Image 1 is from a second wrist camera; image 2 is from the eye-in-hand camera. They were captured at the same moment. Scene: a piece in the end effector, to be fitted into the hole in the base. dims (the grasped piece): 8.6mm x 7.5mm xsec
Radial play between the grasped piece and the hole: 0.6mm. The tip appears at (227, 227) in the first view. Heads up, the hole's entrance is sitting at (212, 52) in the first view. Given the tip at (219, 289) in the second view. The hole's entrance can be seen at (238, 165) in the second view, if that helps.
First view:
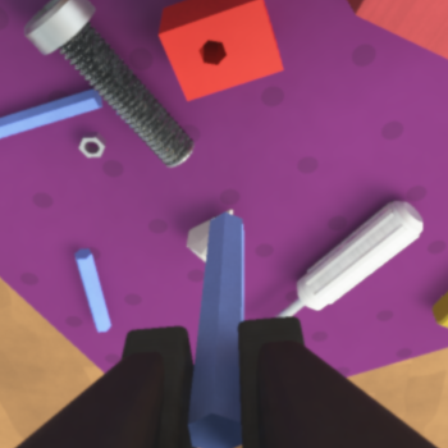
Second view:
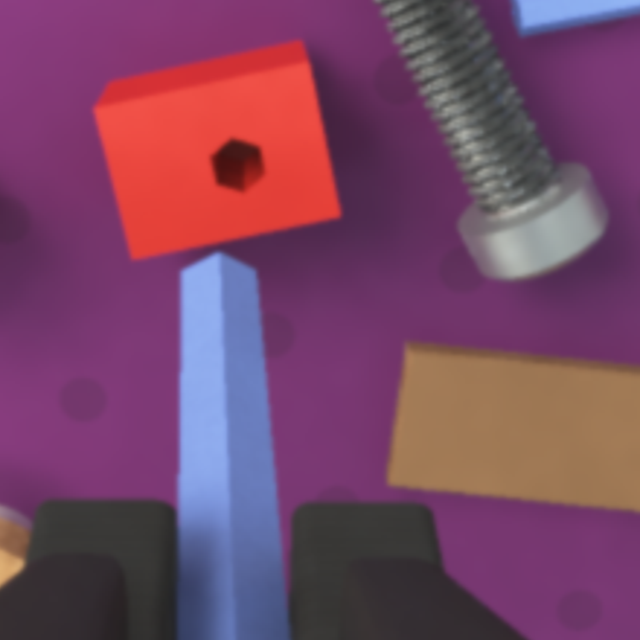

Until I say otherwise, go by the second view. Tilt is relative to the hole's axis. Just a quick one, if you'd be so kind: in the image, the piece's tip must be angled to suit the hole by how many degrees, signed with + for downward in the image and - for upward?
+11°
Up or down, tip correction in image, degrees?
Down 11°
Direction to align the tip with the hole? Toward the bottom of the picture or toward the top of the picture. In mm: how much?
7.3 mm down
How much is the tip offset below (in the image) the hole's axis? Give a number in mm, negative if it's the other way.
-7.3
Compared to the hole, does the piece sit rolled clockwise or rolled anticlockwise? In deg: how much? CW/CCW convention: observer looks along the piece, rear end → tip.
13 degrees clockwise
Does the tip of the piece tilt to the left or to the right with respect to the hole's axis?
Left
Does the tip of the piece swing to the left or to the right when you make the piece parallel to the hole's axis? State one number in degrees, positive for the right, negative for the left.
2
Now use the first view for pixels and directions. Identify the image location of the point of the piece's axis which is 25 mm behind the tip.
(223, 295)
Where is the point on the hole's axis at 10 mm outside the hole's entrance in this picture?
(213, 65)
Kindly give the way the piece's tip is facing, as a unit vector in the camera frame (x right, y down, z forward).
[0.04, -0.44, 0.90]
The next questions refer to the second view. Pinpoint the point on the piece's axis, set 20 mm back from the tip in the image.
(223, 404)
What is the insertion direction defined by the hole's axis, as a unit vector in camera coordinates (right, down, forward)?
[0.01, -0.25, 0.97]
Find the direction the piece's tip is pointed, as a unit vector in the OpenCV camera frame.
[-0.03, -0.43, 0.90]
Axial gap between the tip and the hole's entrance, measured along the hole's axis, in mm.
82.1 mm
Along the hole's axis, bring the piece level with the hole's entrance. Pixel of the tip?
(227, 122)
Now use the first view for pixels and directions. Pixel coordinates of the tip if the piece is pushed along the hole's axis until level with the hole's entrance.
(220, 71)
